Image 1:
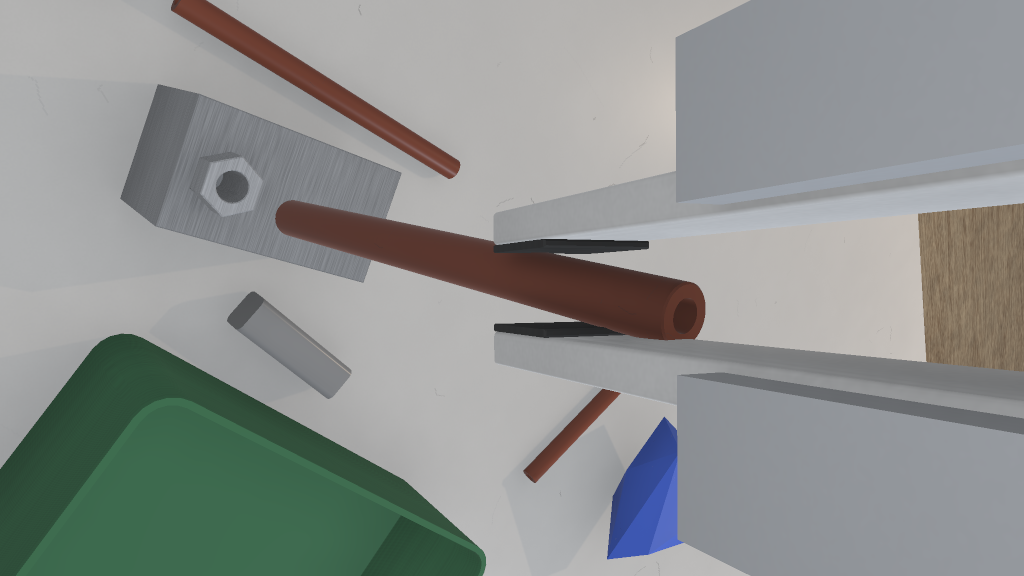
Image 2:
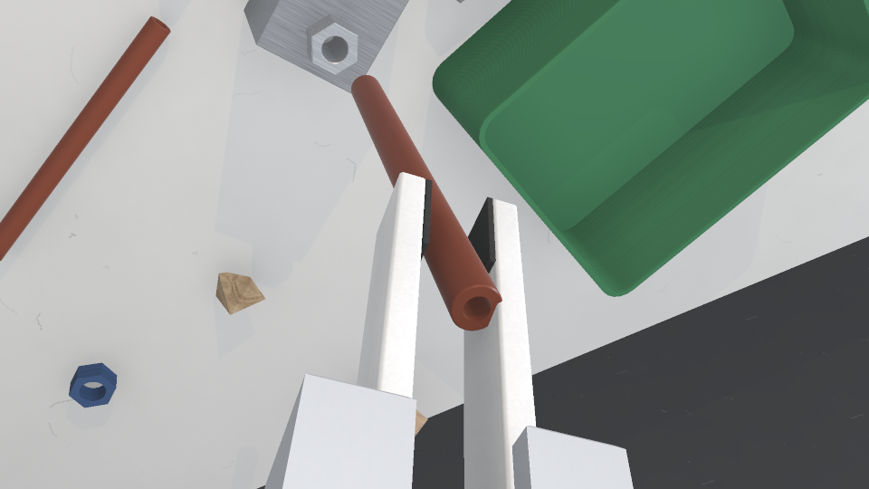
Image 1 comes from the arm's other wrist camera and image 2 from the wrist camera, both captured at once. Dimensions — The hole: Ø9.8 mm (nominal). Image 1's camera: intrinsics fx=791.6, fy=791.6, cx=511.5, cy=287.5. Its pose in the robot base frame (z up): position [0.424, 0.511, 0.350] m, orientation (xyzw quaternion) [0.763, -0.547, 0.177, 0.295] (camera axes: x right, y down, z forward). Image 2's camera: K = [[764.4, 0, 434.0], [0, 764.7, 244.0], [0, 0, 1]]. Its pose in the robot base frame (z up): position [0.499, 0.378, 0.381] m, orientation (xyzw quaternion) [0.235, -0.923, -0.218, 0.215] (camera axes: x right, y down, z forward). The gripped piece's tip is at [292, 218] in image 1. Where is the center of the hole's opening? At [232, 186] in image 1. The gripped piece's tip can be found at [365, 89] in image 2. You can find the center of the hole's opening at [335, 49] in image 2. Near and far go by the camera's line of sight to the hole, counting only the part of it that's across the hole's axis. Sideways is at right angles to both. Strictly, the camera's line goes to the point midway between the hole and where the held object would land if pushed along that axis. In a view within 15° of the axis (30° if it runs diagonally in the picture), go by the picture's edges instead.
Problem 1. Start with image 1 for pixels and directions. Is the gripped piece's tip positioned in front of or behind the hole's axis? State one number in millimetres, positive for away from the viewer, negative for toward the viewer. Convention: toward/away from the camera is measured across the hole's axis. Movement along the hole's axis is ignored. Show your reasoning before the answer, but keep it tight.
Image 1: tip at [292, 218], hole at [232, 186]
Image 2: tip at [365, 89], hole at [335, 49]
Let g be the gap along the axis, d the offset away from image 1's camera, and s the offset downward in image 1
s ≈ 0.5 mm
In image 1 it looks 16.5 mm out along the axis: 0.34 g + 0.94 d = 16.5
In image 2 it looks 15.3 mm out along the axis: 0.34 g - 0.32 d + 0.88 s = 15.3
Solving: g = 44.9 mm, d = 1.3 mm
=> +1.3
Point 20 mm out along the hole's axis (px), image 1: [255, 198]
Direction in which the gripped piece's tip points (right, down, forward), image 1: [-0.63, -0.17, 0.76]
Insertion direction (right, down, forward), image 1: [-0.59, -0.26, 0.76]
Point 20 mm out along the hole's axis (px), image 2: [346, 67]
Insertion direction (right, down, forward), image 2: [-0.30, -0.50, 0.81]
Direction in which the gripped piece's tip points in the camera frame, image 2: [-0.22, -0.47, 0.86]
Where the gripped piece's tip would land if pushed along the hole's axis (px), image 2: [338, 47]
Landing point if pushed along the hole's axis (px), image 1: [236, 190]
